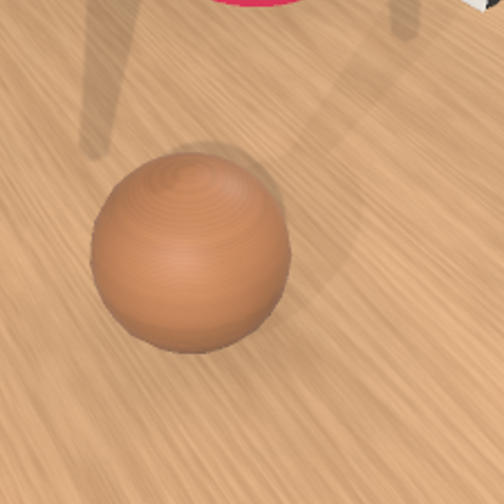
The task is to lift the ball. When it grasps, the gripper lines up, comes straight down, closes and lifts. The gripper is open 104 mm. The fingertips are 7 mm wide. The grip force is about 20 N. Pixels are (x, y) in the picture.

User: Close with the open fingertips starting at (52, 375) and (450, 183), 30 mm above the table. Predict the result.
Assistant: A finger catches its edge, and pushes it aside.
